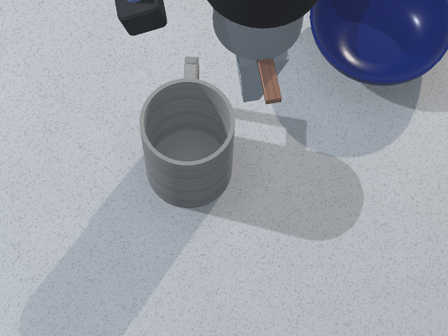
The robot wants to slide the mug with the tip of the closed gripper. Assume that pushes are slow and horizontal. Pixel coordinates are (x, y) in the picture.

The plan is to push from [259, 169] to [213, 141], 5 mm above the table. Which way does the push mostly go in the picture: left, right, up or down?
left

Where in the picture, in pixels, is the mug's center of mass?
[188, 142]

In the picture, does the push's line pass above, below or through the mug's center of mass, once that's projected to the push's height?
Above it

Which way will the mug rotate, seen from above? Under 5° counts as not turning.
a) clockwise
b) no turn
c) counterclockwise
c
